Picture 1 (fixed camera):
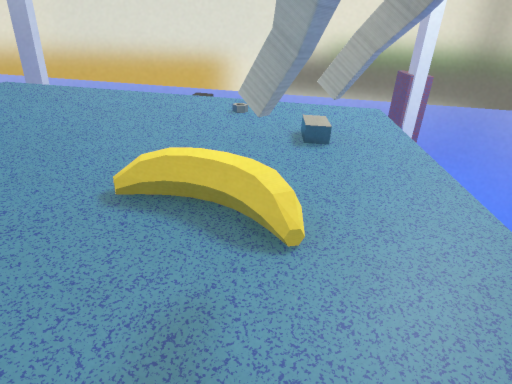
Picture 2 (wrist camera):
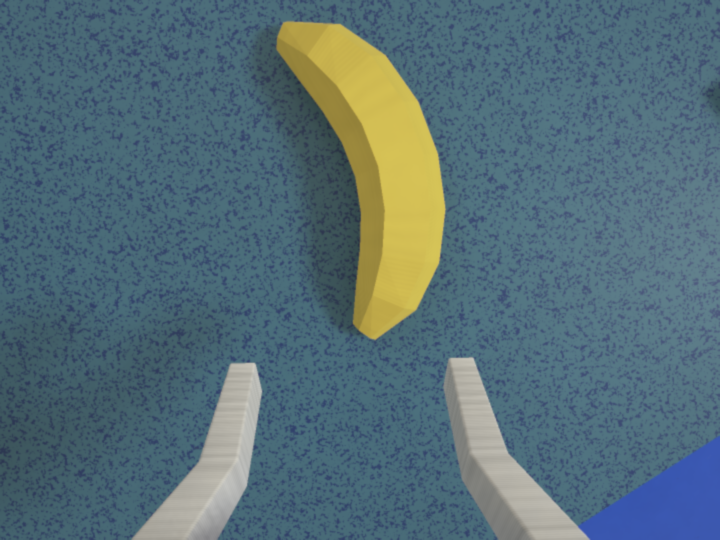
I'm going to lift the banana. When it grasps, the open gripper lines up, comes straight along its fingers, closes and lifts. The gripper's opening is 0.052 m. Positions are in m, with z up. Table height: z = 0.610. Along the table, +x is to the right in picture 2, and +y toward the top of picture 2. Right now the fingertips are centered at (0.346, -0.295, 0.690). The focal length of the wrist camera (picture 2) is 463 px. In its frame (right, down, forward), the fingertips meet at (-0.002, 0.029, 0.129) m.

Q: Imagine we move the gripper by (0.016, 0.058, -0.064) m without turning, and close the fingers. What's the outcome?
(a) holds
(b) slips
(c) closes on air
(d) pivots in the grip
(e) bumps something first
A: a

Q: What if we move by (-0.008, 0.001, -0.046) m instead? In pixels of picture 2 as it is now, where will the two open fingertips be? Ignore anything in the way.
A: (261, 336) and (399, 333)
